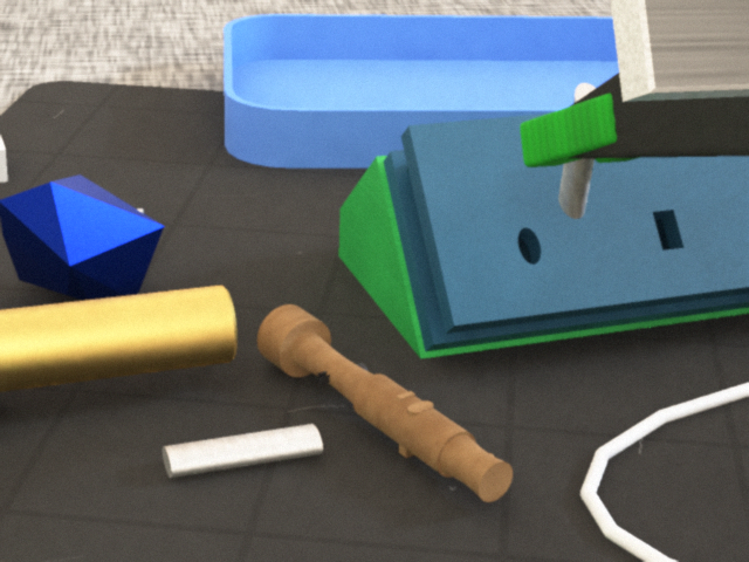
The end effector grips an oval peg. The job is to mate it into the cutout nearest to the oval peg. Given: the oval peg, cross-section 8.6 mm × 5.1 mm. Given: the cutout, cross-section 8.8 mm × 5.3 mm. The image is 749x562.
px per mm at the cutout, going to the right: 4.2
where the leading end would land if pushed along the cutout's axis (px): (522, 248)
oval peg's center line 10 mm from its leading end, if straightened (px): (591, 185)
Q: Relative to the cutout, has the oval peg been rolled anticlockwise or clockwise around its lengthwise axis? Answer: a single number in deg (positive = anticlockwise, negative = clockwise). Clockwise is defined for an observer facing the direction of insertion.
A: -2
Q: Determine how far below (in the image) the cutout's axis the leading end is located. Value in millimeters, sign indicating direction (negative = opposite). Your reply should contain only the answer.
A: 0.8
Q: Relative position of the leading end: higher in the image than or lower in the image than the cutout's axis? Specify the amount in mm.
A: 0.8 mm lower
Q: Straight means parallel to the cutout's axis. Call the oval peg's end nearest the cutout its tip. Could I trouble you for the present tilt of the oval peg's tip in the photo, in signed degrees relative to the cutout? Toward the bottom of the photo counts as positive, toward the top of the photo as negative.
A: +18°
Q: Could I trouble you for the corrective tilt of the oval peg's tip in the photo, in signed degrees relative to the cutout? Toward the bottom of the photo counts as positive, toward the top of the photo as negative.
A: -18°
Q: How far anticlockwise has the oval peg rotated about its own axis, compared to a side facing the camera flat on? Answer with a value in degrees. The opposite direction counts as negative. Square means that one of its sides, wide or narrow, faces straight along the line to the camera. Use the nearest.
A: 24
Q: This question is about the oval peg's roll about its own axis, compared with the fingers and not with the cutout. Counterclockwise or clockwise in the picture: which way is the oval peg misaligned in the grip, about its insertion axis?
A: clockwise
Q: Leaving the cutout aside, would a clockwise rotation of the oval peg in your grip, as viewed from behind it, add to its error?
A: Yes
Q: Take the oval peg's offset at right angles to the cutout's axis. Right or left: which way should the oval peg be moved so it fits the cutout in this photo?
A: right
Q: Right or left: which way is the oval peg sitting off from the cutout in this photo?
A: left
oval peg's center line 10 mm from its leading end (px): (577, 171)
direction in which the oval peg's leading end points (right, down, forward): [0.00, 0.60, 0.80]
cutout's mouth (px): (529, 245)
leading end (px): (571, 203)
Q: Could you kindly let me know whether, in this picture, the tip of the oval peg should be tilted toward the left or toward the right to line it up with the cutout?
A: The tip should be tilted toward the left.
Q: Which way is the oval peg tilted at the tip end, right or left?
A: Right
